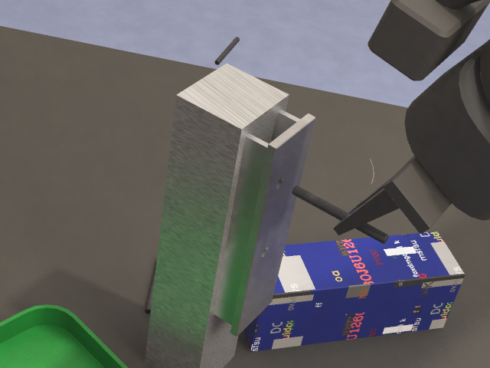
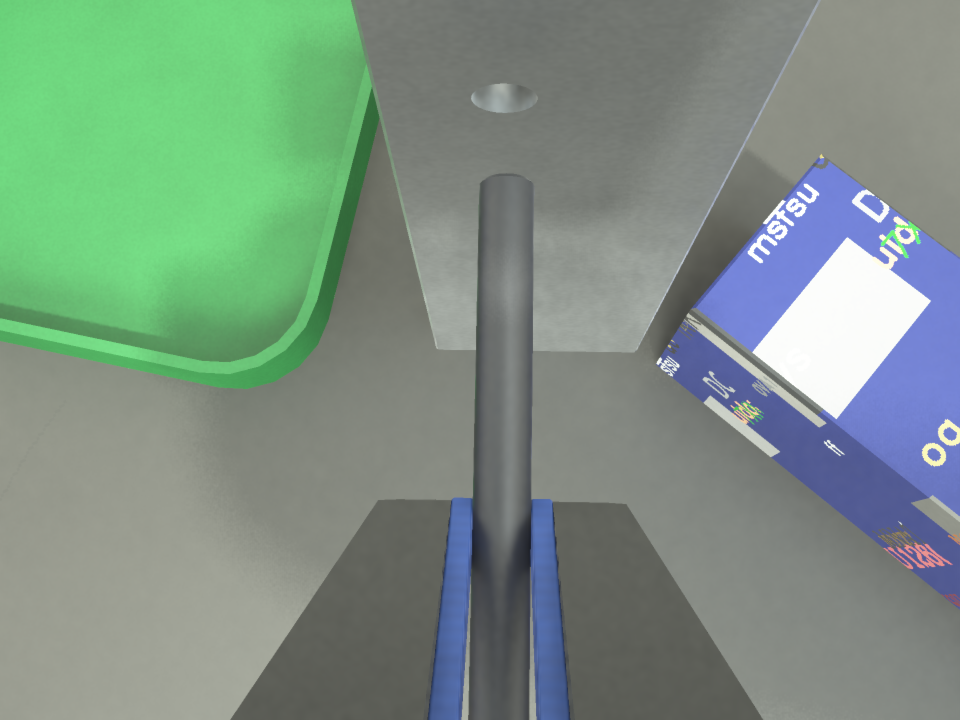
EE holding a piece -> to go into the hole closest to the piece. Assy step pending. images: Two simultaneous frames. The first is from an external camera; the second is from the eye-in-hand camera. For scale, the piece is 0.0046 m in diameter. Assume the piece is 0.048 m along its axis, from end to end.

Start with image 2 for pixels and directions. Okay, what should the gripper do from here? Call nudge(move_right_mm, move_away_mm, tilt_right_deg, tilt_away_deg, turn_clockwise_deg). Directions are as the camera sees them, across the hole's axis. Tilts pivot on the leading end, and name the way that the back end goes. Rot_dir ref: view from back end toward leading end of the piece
nudge(-0.3, 0.1, 0, 0, 0)
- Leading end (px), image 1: [294, 189]
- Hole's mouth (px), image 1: [280, 182]
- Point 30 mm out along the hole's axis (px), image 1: [335, 212]
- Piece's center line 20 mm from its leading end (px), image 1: [331, 209]
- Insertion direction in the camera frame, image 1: [-0.81, -0.45, 0.37]
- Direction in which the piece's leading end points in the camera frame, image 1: [-0.81, -0.45, 0.37]
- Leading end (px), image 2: [506, 181]
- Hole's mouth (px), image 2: [504, 98]
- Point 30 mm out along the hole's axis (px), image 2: [499, 447]
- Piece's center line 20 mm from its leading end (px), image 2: [503, 417]
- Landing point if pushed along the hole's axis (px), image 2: [507, 98]
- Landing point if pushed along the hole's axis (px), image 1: [280, 182]
